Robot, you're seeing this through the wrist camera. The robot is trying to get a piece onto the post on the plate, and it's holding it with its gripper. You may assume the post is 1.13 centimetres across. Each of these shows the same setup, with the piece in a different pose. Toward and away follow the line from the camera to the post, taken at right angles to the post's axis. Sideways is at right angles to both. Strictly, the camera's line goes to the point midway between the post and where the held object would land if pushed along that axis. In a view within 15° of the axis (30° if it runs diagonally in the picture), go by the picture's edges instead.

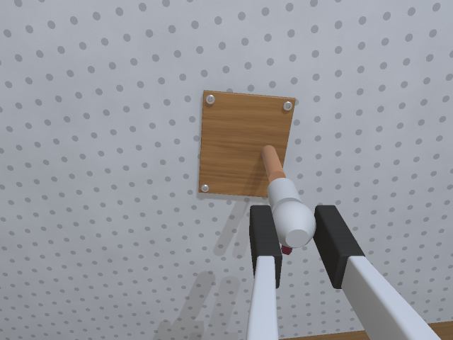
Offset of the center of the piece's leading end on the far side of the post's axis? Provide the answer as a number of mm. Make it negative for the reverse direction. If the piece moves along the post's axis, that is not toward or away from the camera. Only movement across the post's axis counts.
0
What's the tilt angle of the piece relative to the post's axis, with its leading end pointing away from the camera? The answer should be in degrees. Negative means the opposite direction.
0
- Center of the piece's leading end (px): [281, 190]
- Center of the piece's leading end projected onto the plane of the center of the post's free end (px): [277, 178]
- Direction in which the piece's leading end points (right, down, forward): [0.00, -0.44, 0.90]

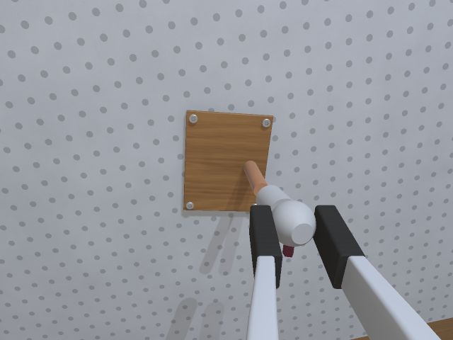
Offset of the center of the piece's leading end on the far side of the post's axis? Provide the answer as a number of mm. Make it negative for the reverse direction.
-5
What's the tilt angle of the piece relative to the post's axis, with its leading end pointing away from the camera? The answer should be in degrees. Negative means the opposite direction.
2
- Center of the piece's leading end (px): [269, 198]
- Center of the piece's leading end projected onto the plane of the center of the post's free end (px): [261, 183]
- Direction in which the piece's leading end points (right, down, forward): [-0.21, -0.28, 0.94]

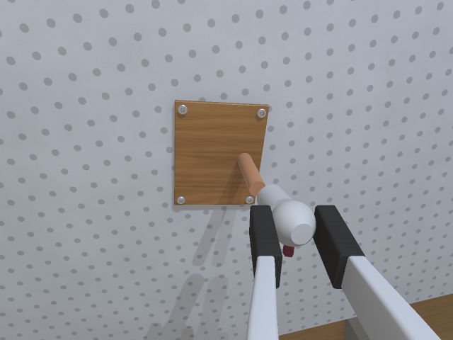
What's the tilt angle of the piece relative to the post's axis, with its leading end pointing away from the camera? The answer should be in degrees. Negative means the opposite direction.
8
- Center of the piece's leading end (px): [270, 197]
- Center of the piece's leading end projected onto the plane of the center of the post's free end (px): [265, 188]
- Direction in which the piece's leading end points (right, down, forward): [-0.19, -0.29, 0.94]

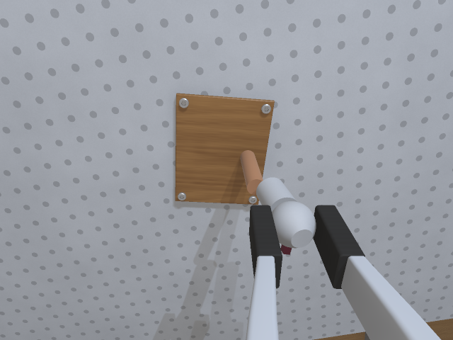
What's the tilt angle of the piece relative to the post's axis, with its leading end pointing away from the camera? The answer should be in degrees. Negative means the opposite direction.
-4
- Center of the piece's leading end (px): [269, 189]
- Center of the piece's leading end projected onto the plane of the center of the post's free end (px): [268, 186]
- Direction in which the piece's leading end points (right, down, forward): [-0.21, -0.45, 0.87]

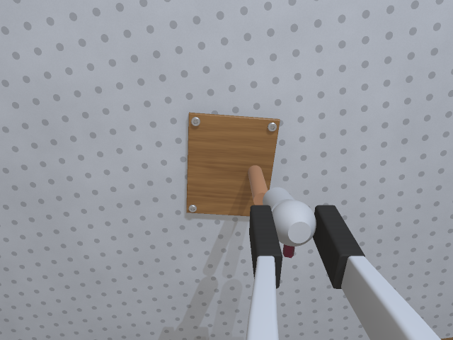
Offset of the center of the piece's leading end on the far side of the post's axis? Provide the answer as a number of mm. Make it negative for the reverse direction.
-3
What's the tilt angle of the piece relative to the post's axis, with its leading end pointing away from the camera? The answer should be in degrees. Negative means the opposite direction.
9
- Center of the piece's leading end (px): [276, 200]
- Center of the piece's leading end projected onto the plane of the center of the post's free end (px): [273, 192]
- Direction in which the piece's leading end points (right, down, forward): [-0.07, -0.23, 0.97]

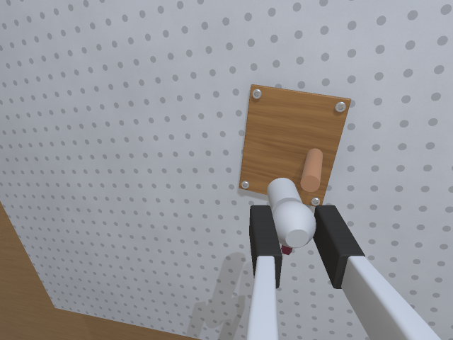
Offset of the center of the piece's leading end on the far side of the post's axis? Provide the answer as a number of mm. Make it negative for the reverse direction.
7
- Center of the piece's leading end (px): [281, 190]
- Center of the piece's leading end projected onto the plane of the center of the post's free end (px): [282, 187]
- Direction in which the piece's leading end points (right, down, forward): [0.00, -0.44, 0.90]

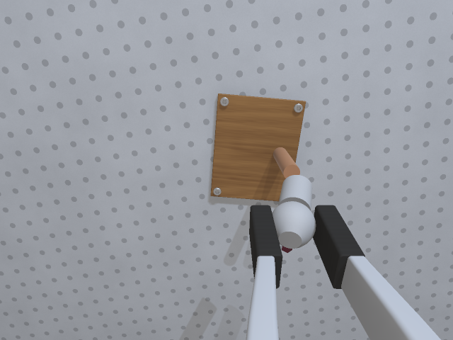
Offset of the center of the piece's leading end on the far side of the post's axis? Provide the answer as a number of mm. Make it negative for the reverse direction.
1
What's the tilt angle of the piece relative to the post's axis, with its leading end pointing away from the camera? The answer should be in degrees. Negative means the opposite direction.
-2
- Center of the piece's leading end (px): [297, 186]
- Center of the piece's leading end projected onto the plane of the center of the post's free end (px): [290, 175]
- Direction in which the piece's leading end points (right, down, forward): [0.27, -0.51, 0.81]

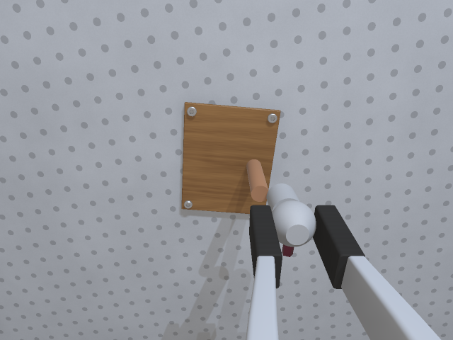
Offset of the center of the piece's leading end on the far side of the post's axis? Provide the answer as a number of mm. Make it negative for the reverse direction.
5
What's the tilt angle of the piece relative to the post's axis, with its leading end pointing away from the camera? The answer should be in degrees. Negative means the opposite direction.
4
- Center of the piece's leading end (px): [280, 196]
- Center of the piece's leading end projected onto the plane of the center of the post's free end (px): [280, 196]
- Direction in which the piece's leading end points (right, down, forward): [0.00, -0.31, 0.95]
